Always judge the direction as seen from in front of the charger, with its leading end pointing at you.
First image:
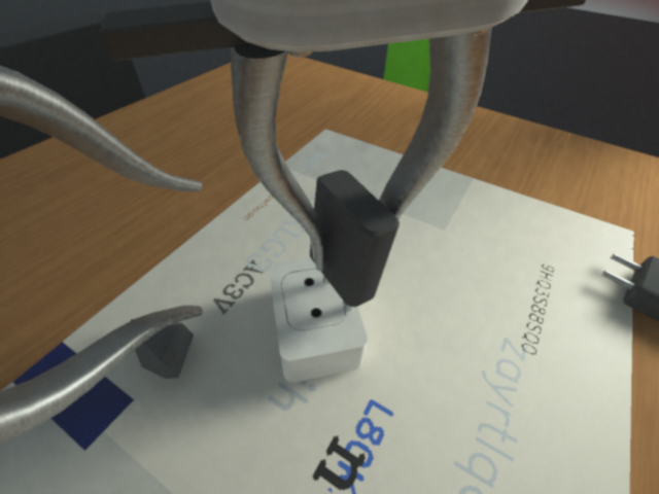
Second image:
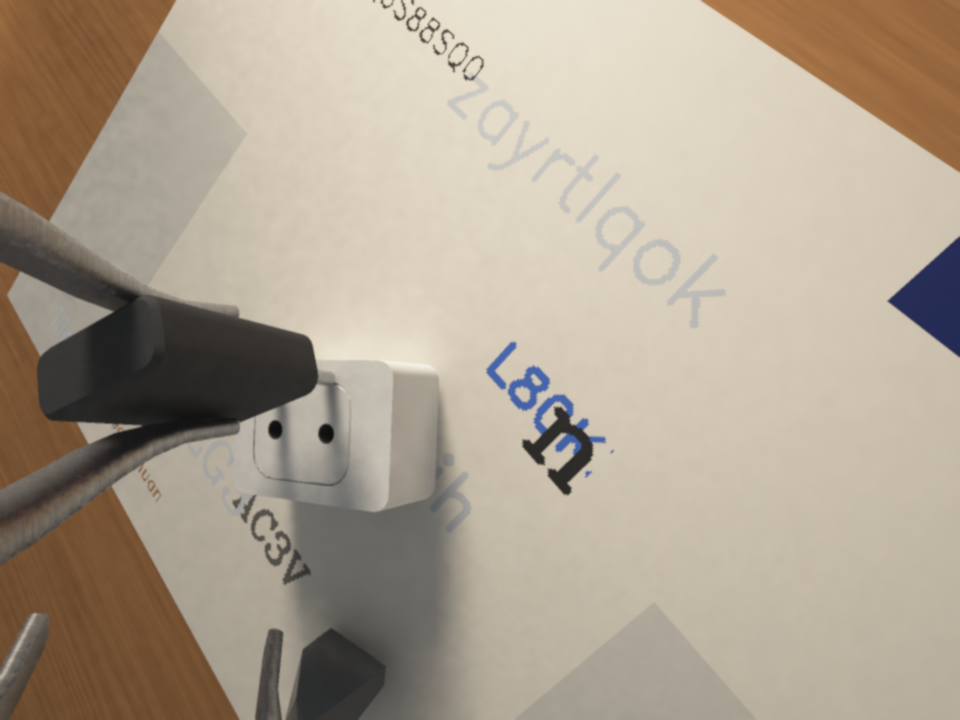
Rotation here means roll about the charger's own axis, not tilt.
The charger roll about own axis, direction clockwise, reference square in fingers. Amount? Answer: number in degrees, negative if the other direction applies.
20
